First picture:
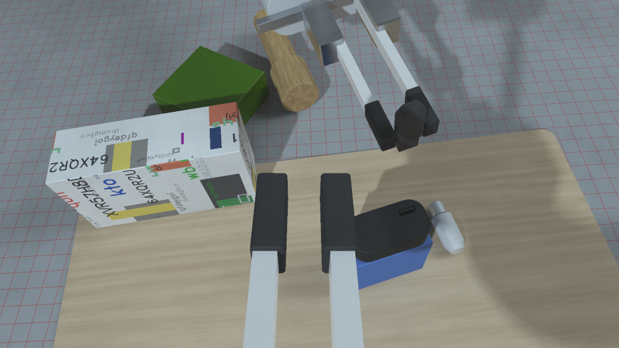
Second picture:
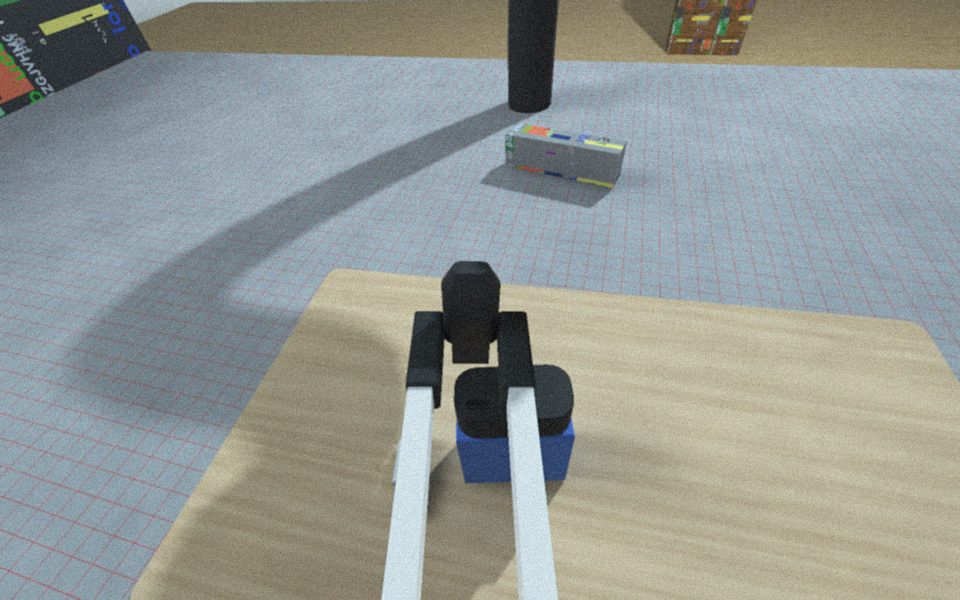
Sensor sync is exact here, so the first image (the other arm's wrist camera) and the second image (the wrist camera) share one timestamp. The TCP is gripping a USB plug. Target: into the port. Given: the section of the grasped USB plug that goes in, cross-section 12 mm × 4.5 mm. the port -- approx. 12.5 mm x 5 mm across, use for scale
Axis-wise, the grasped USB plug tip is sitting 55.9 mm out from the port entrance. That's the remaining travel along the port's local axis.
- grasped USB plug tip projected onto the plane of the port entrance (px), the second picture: [480, 436]
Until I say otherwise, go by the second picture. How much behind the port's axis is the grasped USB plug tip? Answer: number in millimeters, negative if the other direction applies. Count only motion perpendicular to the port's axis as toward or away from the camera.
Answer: -15.4
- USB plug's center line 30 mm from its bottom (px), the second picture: [470, 293]
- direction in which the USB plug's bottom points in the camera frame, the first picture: [0.13, 0.47, 0.87]
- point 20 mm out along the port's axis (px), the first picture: [410, 196]
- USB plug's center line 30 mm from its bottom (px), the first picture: [410, 116]
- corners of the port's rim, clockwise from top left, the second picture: [465, 399], [492, 398], [493, 408], [465, 409]
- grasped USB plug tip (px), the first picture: [406, 146]
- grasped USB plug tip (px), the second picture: [470, 359]
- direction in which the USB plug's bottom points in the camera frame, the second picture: [-0.01, 0.69, 0.72]
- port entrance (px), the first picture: [407, 210]
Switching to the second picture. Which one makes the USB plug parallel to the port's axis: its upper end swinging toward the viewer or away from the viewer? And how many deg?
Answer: toward, 1 deg
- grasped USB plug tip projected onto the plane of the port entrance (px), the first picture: [397, 192]
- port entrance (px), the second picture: [479, 404]
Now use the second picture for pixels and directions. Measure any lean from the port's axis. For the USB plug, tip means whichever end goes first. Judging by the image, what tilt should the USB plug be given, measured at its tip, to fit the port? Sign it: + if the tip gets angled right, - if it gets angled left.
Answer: 5°
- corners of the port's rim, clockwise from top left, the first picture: [397, 210], [414, 204], [417, 211], [400, 216]
